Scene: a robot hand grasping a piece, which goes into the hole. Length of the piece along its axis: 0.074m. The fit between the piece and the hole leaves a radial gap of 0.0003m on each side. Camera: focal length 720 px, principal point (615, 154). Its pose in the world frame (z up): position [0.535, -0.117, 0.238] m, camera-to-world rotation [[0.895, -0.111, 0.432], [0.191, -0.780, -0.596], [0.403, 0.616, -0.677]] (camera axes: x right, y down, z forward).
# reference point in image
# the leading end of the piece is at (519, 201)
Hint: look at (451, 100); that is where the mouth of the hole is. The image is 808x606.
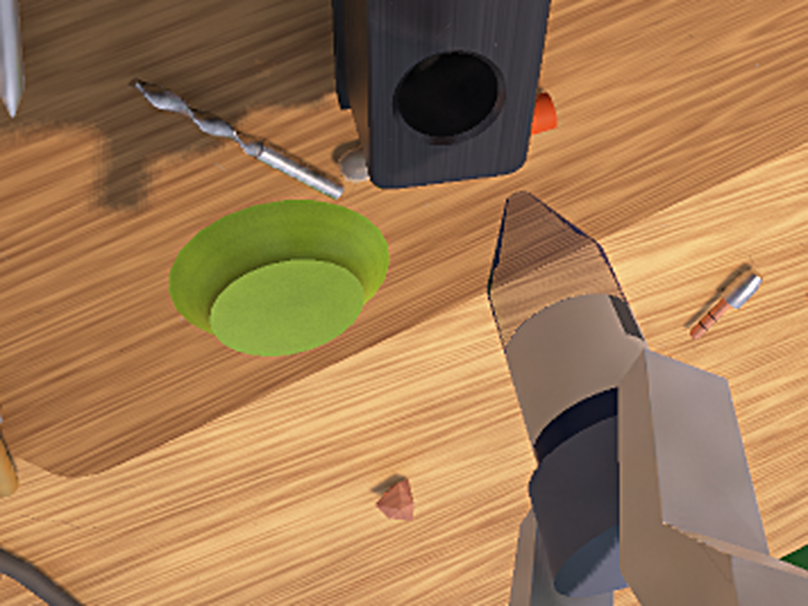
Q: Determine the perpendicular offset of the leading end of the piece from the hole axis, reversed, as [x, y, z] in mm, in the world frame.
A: [-5.9, 2.3, 0.0]
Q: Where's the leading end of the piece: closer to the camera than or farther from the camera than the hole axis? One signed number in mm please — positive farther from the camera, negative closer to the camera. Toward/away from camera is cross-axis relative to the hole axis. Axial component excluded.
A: 5
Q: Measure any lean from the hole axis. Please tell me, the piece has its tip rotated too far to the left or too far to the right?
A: Too far to the right.
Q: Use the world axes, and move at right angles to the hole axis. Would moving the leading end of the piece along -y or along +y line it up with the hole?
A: +y
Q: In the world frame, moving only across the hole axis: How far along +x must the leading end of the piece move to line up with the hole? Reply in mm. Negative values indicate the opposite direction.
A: -6
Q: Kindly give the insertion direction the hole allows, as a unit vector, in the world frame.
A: [0.00, 0.00, -1.00]
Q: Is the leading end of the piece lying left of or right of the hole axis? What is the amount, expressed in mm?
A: right, 5 mm
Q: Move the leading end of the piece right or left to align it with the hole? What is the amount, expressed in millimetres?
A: left, 5 mm
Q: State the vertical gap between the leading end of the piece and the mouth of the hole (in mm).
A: 36 mm
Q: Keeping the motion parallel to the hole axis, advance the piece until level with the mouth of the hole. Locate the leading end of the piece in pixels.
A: (474, 105)
